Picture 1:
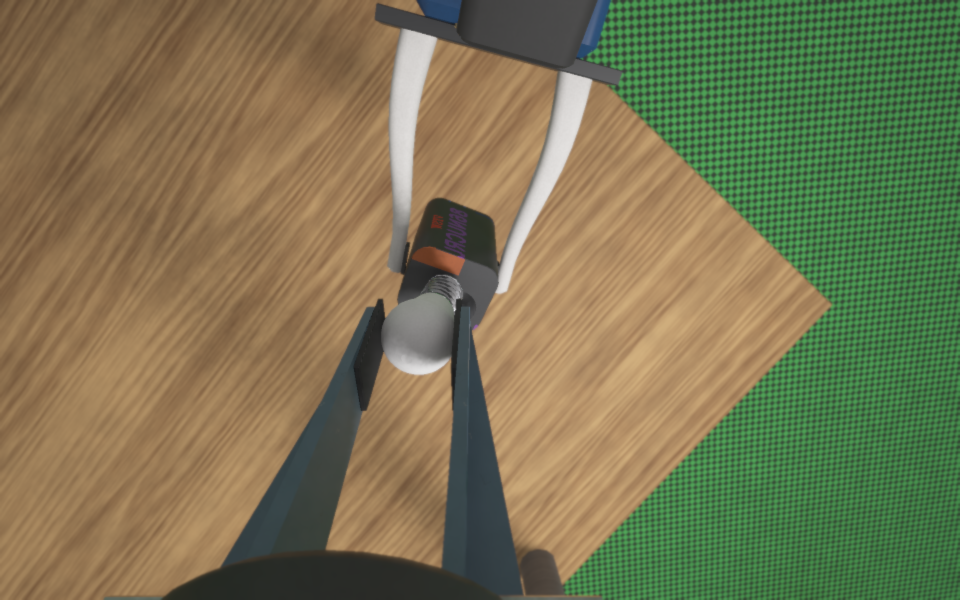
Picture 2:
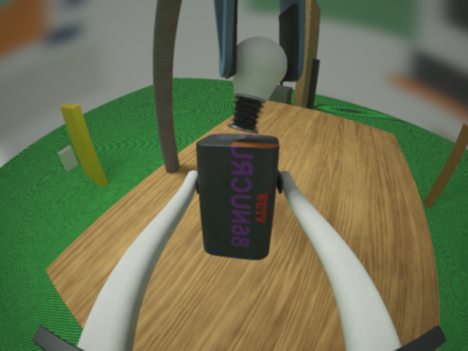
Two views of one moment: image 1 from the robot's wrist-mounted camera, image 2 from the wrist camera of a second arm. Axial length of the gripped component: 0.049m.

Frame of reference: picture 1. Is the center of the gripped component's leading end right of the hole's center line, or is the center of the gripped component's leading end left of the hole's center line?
Left

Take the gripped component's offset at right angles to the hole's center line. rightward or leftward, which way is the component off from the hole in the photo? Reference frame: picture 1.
leftward

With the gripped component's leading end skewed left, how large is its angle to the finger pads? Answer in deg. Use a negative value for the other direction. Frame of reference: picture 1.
-12.5

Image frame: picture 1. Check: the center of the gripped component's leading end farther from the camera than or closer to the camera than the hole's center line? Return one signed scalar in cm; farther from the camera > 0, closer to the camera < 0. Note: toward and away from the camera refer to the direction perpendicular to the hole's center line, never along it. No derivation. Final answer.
-1.13

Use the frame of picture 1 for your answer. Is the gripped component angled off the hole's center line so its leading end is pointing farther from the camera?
No

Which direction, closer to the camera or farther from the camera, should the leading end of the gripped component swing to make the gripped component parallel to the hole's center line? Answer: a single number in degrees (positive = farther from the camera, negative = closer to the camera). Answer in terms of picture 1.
2.2
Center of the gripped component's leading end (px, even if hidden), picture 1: (445, 290)
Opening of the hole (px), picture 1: (457, 307)
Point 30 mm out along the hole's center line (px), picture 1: (454, 345)
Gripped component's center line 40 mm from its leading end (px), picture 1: (415, 343)
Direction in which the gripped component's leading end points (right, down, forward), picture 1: [0.22, -0.51, 0.83]
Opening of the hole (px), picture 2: (229, 136)
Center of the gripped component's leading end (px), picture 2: (242, 130)
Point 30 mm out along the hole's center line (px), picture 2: (229, 83)
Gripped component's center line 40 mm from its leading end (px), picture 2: (260, 55)
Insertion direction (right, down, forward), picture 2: [-0.01, 0.94, 0.34]
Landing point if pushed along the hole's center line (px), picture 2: (242, 140)
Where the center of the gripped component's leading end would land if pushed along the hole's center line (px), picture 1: (446, 284)
